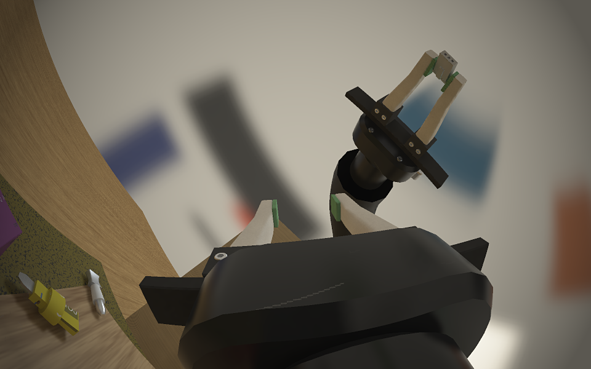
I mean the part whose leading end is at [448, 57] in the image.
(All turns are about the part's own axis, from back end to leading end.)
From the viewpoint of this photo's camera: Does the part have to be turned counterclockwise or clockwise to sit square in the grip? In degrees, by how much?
Counterclockwise, 9°
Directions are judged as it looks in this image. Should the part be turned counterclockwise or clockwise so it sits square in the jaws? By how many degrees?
Counterclockwise, 9°
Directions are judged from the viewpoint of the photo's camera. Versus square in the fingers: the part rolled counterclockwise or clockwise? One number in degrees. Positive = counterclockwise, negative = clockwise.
-9
